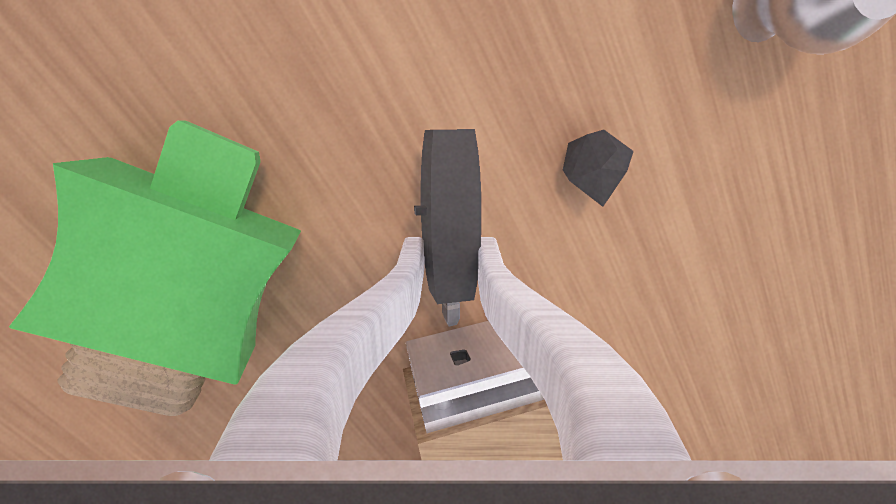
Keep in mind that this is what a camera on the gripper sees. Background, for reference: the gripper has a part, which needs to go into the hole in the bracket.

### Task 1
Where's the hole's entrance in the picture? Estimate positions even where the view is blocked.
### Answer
[460, 356]
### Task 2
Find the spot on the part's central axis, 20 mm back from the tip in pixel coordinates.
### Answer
[450, 246]
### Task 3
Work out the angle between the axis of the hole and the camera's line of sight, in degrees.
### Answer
58°
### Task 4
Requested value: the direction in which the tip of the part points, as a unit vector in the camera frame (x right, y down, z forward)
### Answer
[0.01, 0.96, 0.29]
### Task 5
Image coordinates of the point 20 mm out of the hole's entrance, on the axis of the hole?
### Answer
[448, 286]
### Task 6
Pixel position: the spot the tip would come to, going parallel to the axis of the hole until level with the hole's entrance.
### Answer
[456, 354]
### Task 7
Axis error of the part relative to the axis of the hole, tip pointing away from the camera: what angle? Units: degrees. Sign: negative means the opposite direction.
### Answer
-2
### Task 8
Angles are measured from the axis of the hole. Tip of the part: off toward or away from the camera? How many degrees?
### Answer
Toward, 2°
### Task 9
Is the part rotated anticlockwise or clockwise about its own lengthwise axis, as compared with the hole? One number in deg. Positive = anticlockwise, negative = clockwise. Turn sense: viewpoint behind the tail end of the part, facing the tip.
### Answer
2
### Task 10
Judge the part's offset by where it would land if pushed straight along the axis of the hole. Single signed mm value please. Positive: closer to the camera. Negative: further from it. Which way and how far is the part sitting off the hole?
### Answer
-1.2
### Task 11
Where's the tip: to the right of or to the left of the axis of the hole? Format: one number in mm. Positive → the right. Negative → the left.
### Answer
-0.8
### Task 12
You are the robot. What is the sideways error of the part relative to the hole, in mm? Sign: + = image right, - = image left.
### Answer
-0.8 mm
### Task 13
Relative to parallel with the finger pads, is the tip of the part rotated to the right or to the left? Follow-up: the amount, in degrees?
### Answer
right, 1°
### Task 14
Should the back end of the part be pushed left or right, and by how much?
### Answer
Left, 8°
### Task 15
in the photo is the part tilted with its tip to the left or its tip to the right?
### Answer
left
